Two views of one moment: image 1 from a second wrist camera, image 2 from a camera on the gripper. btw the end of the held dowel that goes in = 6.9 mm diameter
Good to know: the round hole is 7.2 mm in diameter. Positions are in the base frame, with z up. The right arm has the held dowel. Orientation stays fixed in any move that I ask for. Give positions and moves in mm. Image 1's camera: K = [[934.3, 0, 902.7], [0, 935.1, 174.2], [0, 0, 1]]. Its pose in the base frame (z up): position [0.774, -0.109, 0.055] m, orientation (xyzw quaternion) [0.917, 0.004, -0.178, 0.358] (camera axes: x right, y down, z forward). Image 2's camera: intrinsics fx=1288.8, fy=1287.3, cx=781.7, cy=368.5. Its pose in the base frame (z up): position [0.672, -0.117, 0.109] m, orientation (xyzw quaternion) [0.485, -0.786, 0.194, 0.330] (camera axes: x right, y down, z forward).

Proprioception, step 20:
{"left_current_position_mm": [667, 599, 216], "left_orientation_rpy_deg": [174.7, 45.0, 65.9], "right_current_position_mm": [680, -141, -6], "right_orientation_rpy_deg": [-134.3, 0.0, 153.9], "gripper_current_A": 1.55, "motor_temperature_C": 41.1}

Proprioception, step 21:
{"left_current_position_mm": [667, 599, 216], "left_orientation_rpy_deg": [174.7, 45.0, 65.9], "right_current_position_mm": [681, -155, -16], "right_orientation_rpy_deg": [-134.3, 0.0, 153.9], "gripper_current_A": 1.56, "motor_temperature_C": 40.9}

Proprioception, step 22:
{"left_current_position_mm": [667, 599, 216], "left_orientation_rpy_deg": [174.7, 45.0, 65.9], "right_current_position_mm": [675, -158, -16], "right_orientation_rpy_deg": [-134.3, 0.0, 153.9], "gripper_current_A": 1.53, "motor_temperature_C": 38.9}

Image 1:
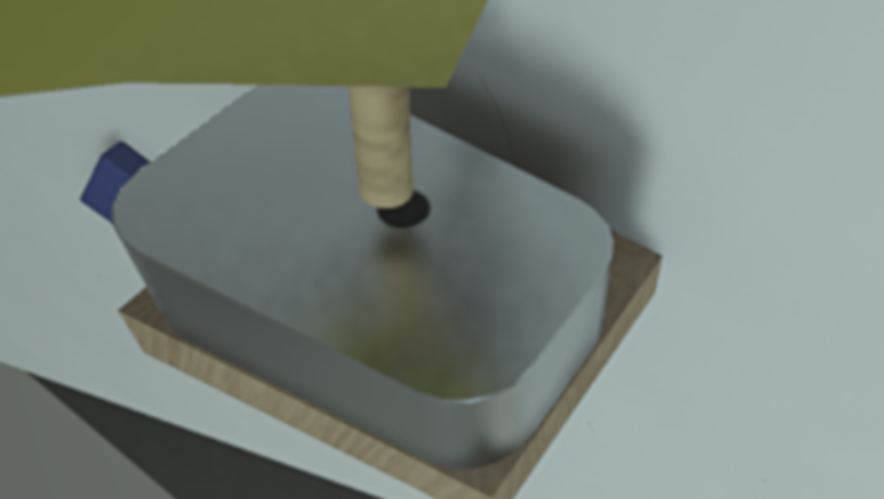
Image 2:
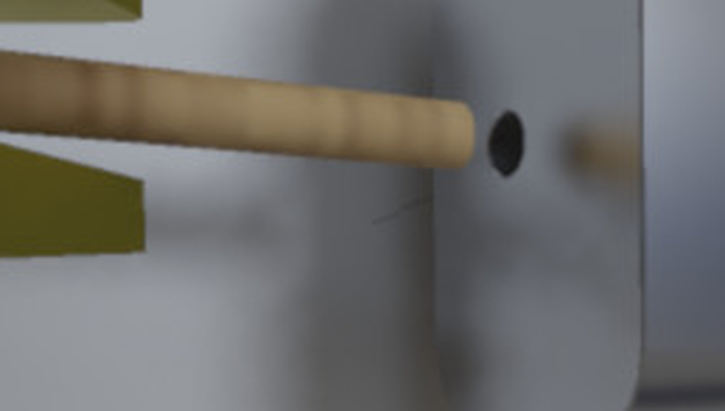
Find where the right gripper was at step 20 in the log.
[680, -141, -6]
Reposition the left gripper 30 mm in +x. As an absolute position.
[697, 599, 216]
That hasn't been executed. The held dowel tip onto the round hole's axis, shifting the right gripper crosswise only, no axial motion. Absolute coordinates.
[675, -158, -19]
